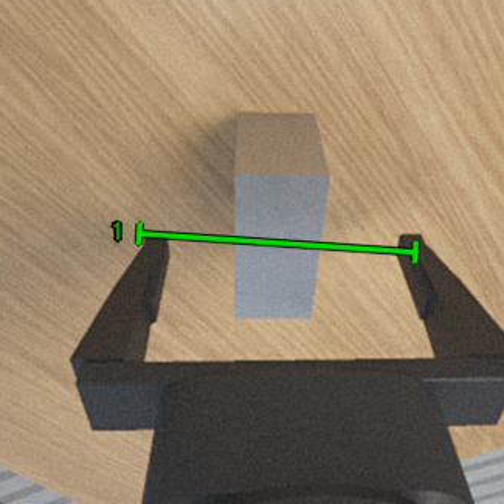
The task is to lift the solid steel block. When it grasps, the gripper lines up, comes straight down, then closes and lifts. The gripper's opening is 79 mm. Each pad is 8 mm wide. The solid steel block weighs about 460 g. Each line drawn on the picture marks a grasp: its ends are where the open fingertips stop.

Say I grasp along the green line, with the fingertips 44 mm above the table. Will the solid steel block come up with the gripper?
No.
